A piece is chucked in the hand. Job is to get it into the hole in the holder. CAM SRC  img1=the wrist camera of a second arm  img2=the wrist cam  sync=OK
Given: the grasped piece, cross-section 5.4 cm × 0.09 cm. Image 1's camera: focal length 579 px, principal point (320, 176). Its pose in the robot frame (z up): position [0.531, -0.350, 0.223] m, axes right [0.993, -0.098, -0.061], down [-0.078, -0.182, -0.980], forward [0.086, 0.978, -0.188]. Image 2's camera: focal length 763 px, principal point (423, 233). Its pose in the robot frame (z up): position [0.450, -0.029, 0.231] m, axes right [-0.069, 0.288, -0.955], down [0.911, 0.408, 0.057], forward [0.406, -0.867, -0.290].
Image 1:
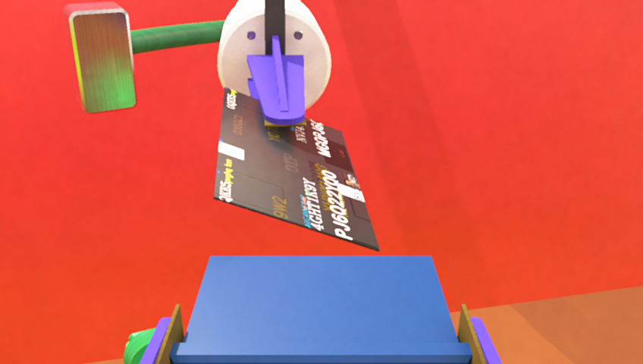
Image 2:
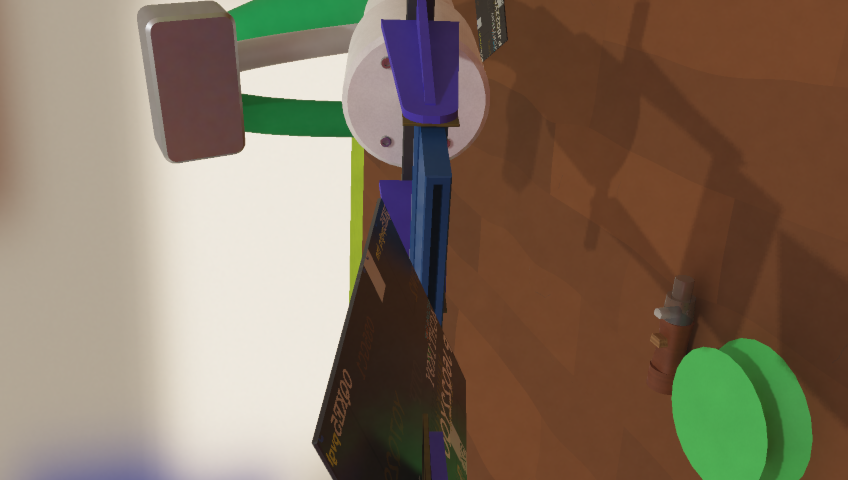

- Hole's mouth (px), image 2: (433, 277)
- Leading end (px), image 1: (300, 225)
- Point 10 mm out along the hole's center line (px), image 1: (320, 246)
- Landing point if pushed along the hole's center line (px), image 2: (421, 258)
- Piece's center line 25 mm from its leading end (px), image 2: (419, 350)
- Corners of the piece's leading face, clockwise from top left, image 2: (380, 203), (383, 202), (463, 375), (460, 376)

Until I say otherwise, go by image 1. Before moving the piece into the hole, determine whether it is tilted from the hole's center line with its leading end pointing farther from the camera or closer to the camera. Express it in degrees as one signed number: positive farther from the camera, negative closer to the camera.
5

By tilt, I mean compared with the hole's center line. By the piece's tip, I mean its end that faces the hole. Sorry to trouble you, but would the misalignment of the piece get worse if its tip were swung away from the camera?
Yes
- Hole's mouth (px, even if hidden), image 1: (320, 265)
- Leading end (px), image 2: (424, 293)

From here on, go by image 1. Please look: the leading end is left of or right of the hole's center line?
Left

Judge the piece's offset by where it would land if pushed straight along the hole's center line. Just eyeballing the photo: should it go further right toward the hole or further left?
It should go further right.
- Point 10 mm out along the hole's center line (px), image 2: (435, 299)

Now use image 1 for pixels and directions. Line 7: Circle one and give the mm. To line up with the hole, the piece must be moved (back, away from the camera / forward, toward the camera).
Back, away from the camera, 3 mm

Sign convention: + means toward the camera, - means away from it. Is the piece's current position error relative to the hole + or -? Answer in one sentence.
The error is +.

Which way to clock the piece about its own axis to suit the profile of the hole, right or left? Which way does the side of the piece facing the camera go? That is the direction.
Left

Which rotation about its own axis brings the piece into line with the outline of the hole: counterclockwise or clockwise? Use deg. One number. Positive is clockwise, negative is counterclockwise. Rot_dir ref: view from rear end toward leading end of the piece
25

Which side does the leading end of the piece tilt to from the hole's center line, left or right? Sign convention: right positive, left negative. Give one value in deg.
6

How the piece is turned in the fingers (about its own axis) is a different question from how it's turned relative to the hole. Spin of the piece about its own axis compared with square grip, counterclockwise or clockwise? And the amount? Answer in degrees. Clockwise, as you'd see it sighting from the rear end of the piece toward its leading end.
23° counterclockwise
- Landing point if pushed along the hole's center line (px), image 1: (298, 255)
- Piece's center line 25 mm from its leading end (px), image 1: (294, 183)
